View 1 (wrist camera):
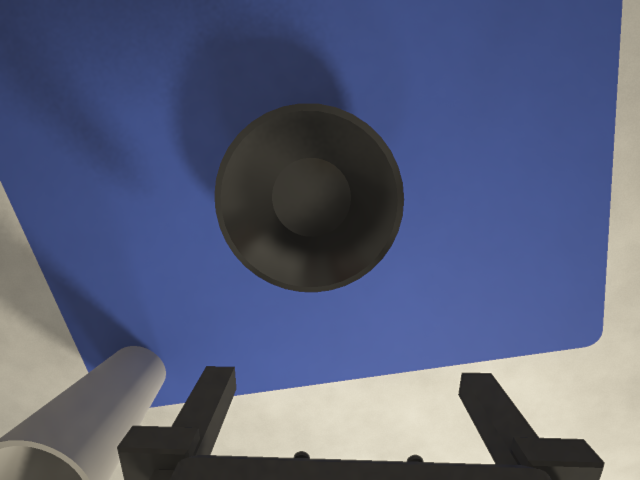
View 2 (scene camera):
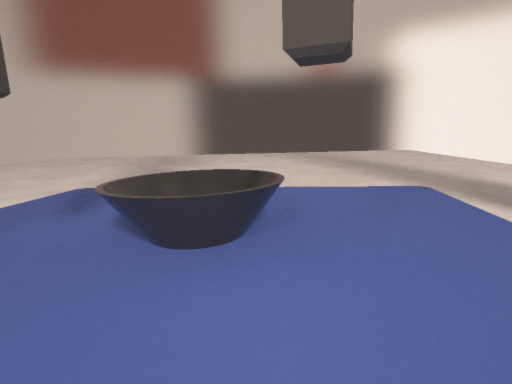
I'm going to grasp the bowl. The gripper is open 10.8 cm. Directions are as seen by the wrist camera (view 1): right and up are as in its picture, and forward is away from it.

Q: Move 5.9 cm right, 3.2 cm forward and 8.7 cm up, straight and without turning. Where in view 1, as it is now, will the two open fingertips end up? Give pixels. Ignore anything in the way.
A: (349, 205) and (533, 207)

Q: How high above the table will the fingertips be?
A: 1.7 cm

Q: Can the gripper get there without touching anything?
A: Yes.
